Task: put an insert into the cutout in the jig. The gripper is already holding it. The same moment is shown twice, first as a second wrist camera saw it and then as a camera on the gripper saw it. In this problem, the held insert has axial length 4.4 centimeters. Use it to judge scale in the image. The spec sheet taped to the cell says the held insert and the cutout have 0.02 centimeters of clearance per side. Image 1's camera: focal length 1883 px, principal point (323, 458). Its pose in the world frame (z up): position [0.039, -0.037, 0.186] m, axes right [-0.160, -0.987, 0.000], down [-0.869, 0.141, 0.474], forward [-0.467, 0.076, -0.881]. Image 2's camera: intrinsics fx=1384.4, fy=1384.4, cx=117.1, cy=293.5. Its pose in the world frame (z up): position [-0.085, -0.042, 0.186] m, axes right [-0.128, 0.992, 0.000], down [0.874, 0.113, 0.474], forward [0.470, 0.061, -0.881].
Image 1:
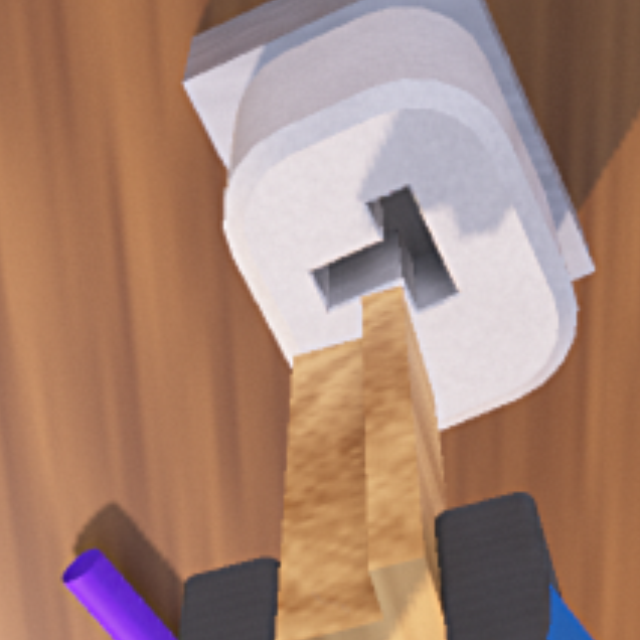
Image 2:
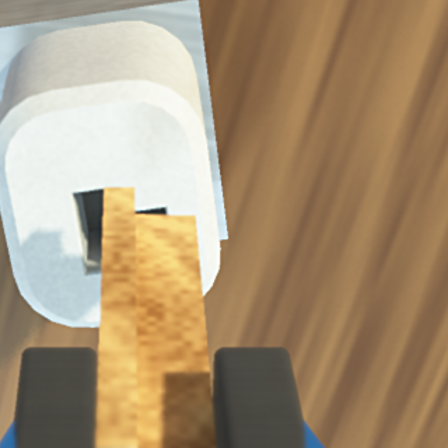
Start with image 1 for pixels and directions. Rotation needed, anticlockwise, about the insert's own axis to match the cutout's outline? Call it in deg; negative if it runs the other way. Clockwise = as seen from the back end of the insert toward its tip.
+9
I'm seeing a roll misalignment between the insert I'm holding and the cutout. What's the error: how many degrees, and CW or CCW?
9° CW
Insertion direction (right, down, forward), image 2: [0.00, -0.47, 0.88]
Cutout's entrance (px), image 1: (377, 266)
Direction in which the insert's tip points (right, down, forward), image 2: [0.01, -0.52, 0.85]
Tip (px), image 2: (149, 227)
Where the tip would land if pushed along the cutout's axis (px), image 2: (148, 197)
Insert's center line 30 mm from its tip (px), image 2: (154, 393)
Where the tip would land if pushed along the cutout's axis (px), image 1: (357, 316)
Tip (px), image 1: (358, 358)
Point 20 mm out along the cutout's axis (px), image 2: (124, 315)
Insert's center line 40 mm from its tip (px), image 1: (364, 616)
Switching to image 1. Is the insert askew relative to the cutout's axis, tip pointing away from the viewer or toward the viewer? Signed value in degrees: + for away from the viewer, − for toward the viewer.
+3
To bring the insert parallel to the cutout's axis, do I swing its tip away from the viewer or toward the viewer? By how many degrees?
Toward, 3°
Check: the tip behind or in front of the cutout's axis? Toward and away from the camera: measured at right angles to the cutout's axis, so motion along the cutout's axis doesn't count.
Behind
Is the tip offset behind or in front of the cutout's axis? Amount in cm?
Behind, 0.43 cm
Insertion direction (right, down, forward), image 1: [0.00, -0.47, 0.88]
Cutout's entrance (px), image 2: (123, 228)
